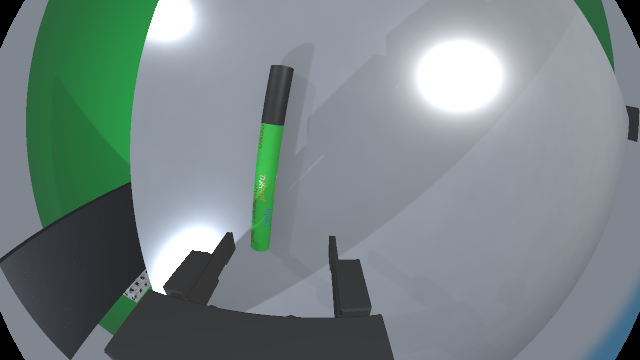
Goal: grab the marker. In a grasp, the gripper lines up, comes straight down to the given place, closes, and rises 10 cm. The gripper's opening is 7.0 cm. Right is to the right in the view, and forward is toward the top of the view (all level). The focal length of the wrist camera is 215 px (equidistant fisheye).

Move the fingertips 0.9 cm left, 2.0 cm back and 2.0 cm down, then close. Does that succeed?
Yes

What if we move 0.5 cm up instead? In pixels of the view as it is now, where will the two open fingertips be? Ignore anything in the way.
(232, 243) and (329, 248)

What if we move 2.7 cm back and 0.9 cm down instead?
(243, 261) and (327, 264)
